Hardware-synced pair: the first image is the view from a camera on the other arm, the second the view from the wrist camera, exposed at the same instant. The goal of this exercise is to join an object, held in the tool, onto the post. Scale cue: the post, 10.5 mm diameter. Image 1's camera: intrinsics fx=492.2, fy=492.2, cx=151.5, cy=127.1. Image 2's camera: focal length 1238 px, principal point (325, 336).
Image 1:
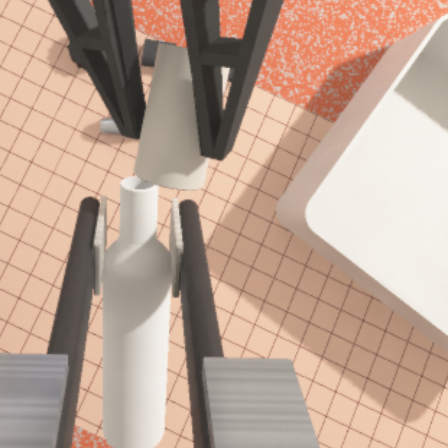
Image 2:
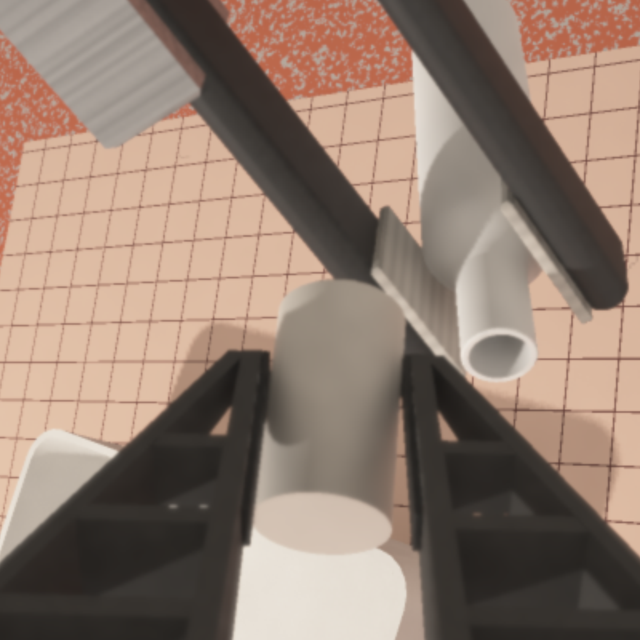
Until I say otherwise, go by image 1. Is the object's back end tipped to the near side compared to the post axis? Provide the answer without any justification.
No

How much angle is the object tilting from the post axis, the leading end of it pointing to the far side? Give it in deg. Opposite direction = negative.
-8

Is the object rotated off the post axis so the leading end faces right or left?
Left

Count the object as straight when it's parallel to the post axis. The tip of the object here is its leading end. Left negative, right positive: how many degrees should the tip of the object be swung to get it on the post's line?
10°

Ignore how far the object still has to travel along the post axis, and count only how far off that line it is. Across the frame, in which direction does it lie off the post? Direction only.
right

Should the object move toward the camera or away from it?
away
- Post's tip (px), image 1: (139, 183)
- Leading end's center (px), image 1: (168, 178)
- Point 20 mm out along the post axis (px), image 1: (140, 112)
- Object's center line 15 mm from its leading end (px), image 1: (182, 109)
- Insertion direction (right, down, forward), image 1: [-0.03, 0.96, 0.29]
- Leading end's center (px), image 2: (342, 315)
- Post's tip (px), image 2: (499, 356)
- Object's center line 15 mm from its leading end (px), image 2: (331, 424)
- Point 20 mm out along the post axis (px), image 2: (511, 469)
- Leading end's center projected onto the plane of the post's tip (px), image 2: (343, 243)
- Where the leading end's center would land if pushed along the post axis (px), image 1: (165, 235)

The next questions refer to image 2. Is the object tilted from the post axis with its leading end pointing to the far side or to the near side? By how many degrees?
11° to the near side

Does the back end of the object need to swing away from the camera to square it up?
No

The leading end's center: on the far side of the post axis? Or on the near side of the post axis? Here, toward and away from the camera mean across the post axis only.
Near side

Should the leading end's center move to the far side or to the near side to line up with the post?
Far side
